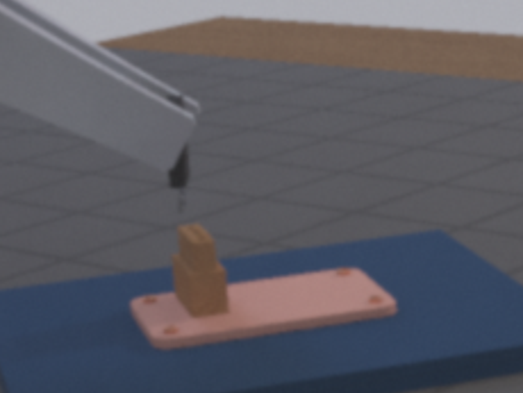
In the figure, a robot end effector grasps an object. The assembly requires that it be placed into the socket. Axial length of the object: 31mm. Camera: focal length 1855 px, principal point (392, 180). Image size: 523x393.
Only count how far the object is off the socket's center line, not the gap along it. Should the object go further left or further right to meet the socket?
right
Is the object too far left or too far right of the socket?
left
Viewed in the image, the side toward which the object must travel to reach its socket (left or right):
Right
